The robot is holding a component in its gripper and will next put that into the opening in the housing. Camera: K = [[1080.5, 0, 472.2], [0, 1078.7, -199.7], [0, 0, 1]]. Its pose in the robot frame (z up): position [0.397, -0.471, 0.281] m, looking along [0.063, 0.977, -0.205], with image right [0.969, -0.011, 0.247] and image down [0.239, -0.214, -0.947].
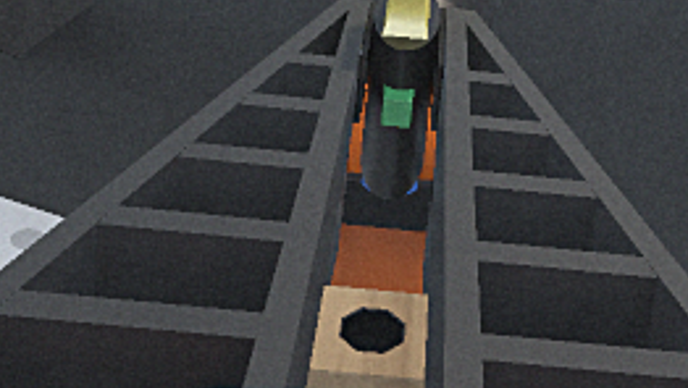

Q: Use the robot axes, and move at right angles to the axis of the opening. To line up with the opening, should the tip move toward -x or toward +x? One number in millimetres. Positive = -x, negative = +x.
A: 0.0
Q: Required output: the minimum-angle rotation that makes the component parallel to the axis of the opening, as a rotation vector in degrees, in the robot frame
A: [0, 0, 0]
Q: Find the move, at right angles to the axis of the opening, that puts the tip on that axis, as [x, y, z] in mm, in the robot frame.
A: [0.0, -0.7, 0.0]
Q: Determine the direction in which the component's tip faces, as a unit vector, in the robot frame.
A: [0.14, -0.01, -0.99]
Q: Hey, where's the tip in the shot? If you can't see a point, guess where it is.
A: [389, 181]
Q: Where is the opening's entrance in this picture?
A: [372, 329]
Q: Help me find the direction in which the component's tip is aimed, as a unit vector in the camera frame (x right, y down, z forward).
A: [-0.11, 0.97, 0.20]
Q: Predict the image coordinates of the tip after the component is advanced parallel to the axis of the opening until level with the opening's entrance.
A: [373, 327]
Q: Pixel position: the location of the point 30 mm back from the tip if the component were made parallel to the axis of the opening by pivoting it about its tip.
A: [408, 15]
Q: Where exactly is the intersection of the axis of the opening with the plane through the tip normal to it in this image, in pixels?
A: [389, 184]
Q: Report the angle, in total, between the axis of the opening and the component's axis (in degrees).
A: 0°
